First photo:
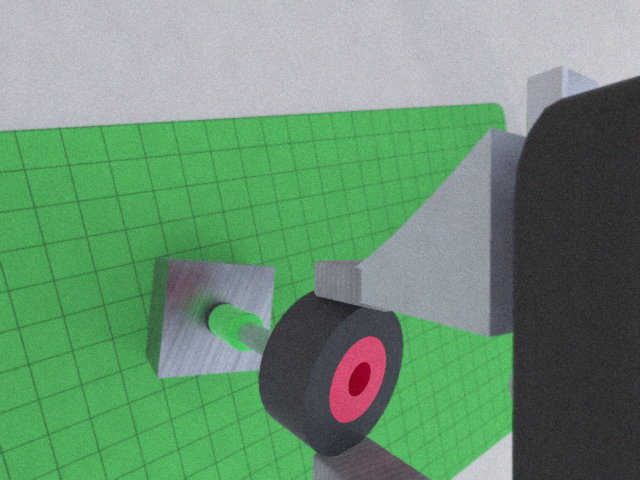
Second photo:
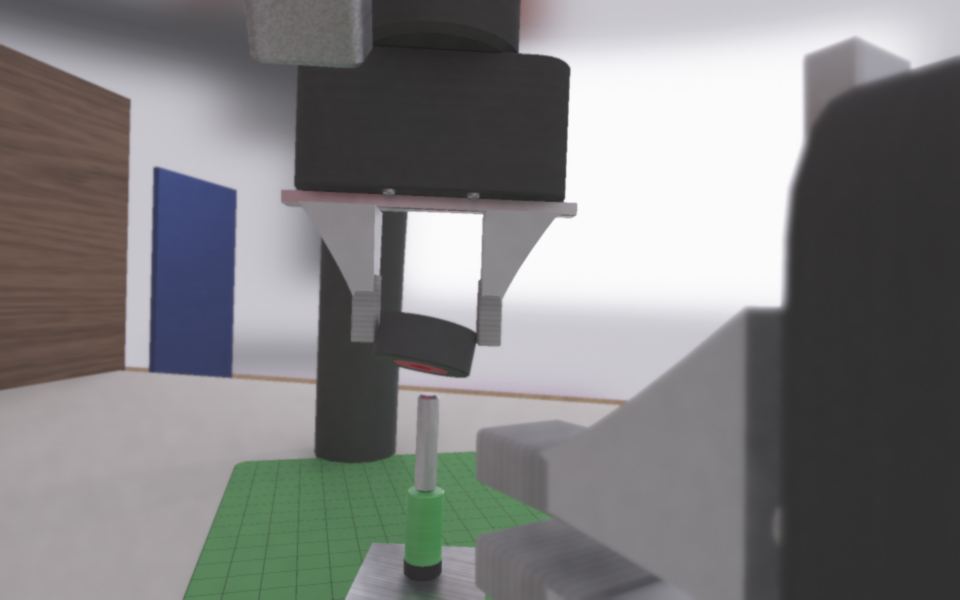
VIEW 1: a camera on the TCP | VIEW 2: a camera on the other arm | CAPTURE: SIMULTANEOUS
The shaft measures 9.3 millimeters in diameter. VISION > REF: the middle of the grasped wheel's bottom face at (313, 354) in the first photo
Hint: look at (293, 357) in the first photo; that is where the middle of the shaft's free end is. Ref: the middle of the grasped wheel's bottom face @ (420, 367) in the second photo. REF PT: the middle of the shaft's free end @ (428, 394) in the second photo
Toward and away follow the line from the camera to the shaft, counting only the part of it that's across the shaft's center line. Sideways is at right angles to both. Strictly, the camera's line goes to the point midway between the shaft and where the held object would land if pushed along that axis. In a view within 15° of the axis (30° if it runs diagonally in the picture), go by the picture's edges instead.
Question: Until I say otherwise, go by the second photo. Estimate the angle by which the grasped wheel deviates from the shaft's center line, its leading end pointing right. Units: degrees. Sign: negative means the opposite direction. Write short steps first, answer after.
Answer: Leading end at (420, 367)
10 mm back along its center line: (425, 344)
If it were straight, that would be at (421, 343)
The difference has a component of 4.3 px right
At about 2.37 px/mm, that's 4.3 / 2.37 = 1.8 mm
Its rear end leans asin(1.8 / 10) = 10° that way, so its leading end points left
Final answer: -10
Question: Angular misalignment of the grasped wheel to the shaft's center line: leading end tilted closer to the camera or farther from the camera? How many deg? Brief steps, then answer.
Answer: If it were straight, the grasped wheel would be seen about 82° from end-on
It's seen about 96° from end-on
Its rear end leans 96 - 82 = 14° farther from the camera, so its leading end points closer to the camera
Final answer: 14° closer
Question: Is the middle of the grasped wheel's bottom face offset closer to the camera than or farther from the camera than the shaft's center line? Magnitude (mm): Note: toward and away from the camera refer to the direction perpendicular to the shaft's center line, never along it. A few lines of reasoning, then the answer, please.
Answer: The second photo: leading end at (420, 367), shaft at (428, 394)
The first photo: leading end at (313, 354), shaft at (293, 357)
Let g be the gap along the axis, d the offset away from the second photo's camera, and s the offset to the right in the second photo
s ≈ -3.7 mm
In the second photo it looks 11.1 mm out along the axis: 0.98 g + 0.18 d = 11.1
In the first photo it looks 4.9 mm out along the axis: 0.53 g + 0.71 d + 0.47 s = 4.9
Solving: g = 11.1 mm, d = 1.0 mm
Final answer: 1.0 mm farther
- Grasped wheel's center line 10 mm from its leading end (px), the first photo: (337, 367)
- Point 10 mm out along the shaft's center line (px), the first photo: (308, 366)
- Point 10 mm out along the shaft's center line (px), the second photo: (429, 370)
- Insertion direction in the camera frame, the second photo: [-0.04, 1.00, 0.03]
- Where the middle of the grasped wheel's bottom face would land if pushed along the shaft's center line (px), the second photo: (419, 393)
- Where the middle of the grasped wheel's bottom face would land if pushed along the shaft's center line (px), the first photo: (295, 345)
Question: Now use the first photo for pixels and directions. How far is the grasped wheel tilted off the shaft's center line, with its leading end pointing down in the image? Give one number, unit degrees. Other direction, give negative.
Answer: -1
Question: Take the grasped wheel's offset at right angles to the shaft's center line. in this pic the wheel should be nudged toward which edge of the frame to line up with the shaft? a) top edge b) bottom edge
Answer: b
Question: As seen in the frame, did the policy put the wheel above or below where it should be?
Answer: Above
